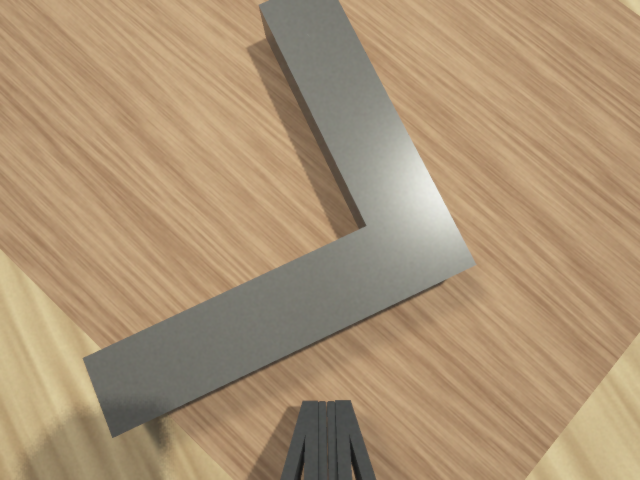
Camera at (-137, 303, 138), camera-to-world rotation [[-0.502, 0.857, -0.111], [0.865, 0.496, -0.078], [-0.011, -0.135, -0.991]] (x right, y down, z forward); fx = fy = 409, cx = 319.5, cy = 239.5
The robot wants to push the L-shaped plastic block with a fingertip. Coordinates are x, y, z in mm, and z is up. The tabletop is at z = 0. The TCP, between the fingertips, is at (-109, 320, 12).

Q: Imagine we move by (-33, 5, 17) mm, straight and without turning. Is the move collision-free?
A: Yes

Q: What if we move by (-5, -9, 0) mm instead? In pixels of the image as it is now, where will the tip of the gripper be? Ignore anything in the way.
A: (309, 376)

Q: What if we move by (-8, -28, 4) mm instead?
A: (258, 335)
